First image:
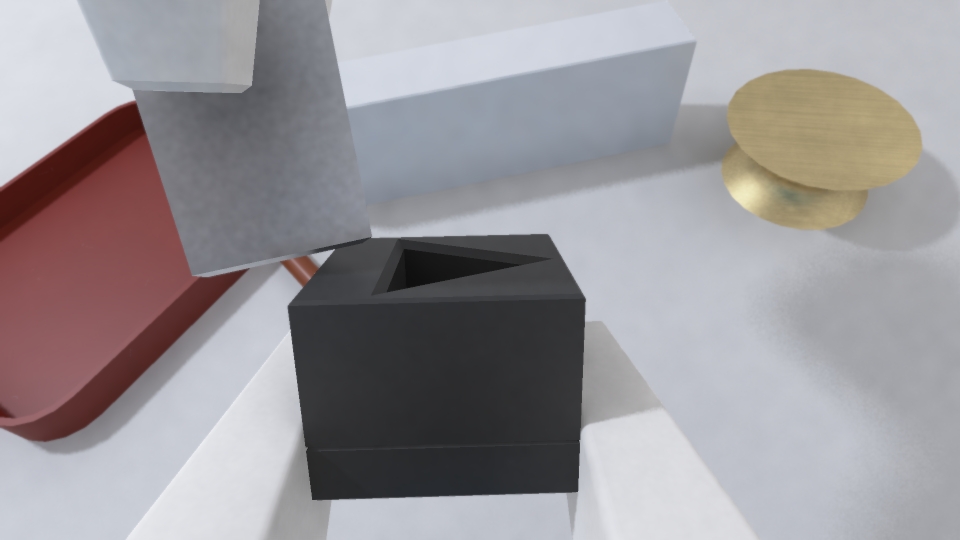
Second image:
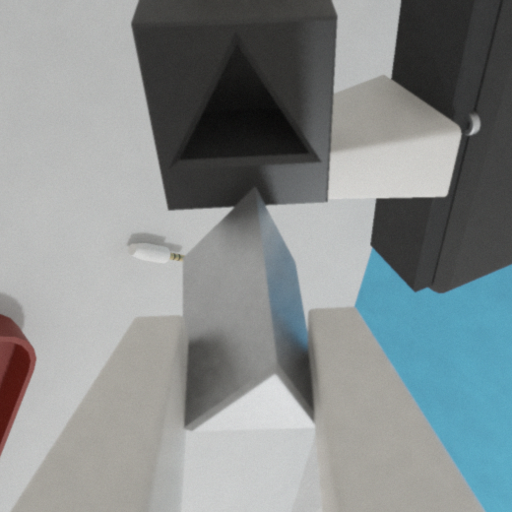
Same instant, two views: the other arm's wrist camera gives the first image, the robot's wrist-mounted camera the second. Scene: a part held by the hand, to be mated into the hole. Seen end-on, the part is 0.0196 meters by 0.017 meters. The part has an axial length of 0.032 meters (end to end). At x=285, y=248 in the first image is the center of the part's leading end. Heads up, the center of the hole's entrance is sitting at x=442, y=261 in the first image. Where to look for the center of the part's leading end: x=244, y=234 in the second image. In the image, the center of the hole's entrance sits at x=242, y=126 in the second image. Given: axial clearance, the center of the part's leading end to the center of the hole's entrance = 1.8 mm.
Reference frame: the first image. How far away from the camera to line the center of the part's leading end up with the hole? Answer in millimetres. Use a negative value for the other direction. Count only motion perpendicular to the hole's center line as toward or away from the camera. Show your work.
The first image: tip at x=285, y=248, hole at x=442, y=261
The second image: tip at x=244, y=234, hole at x=242, y=126
Let g be the gap along the axis, d the offset away from the first image's camera, and s the offset to the right in the first image
s ≈ -18.5 mm
In the first image it looks 2.3 mm out along the axis: 0.96 g + 0.28 d + 0.04 s = 2.3
In the second image it looks -0.2 mm across the axis (right is positive): -0.97 d - 0.23 s = -0.2
Solving: g = 1.8 mm, d = 4.6 mm
Answer: -4.6
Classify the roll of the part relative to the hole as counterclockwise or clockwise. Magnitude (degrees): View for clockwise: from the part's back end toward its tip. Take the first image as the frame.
11 degrees clockwise
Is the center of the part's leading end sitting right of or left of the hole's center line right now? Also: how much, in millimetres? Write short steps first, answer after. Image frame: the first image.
Tip at x=285, y=248, hole at x=442, y=261
Gap along the axis ≈ 1.8 mm
Pushed straight in, it lands at x=287, y=262
Its miss has a component of 154.5 px left
Scale that way ≈ 8.36 px/mm
Offset = 154.5 / 8.36 = 18.5 mm
Answer: 18.5 mm left
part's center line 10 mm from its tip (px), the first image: x=264, y=167
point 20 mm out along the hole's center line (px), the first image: x=435, y=88
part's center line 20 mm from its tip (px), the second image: x=254, y=336
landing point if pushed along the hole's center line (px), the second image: x=244, y=227
